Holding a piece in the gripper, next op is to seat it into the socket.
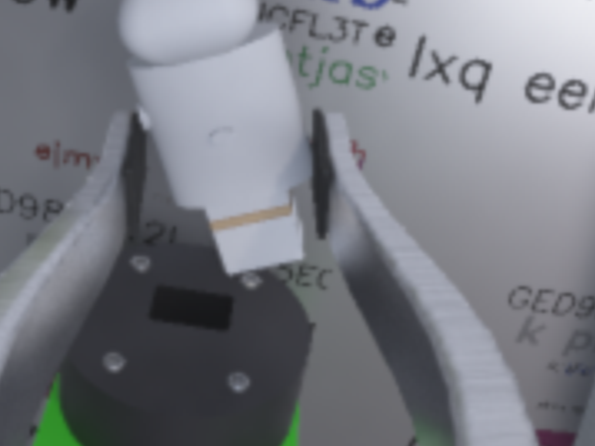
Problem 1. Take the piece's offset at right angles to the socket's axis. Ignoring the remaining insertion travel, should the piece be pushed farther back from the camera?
Yes.

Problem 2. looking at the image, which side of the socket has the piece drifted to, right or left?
right

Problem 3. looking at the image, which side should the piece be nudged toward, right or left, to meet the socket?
left

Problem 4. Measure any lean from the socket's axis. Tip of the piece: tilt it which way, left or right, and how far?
22° to the left

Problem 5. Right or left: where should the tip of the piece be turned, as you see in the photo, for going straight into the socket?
left

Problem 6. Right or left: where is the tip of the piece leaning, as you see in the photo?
right
